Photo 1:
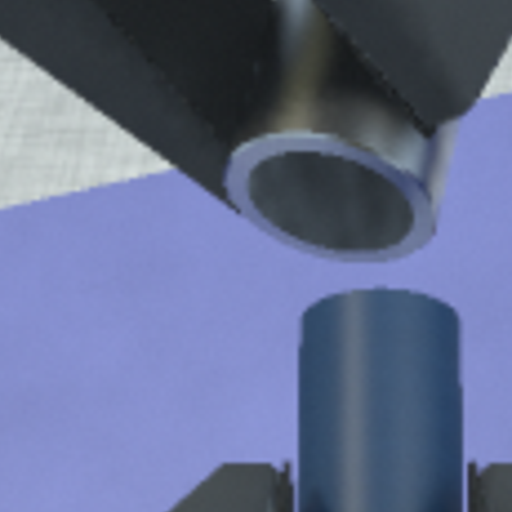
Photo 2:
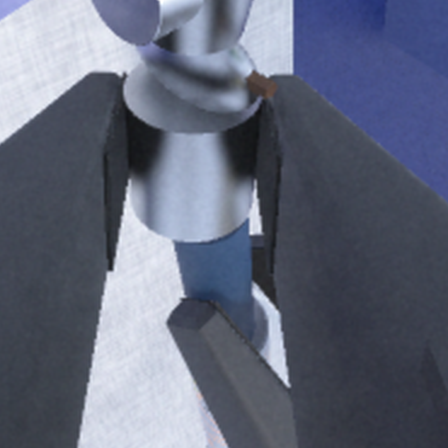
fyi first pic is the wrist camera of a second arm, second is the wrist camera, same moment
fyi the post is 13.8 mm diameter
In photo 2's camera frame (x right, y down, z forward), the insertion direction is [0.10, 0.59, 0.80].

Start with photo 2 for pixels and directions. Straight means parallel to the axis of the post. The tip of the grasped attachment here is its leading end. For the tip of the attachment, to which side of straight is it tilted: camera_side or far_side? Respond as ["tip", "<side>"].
["tip", "camera_side"]
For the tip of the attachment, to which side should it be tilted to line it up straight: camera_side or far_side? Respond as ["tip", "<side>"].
["tip", "far_side"]
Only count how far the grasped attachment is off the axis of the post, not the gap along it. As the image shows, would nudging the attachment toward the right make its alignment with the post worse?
No
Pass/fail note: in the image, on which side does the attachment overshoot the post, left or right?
Left
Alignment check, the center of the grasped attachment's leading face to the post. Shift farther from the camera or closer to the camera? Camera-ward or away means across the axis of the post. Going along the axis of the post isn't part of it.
farther
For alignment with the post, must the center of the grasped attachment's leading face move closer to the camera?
no
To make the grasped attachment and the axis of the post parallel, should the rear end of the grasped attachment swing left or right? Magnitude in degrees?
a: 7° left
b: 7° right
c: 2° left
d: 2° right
a
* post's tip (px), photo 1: (380, 325)
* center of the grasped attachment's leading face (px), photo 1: (330, 204)
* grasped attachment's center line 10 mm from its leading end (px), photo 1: (354, 108)
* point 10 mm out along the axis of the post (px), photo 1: (380, 219)
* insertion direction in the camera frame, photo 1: [0.00, 0.97, -0.26]
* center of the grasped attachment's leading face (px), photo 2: (191, 196)
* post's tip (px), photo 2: (207, 208)
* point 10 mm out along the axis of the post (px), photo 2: (202, 174)
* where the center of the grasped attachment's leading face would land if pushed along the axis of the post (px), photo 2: (197, 231)
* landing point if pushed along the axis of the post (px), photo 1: (329, 316)
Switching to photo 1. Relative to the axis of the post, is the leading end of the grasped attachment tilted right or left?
left
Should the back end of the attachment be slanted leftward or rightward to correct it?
It should be slanted leftward.
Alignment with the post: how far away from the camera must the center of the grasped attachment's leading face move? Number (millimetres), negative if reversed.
2
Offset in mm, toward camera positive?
2 mm
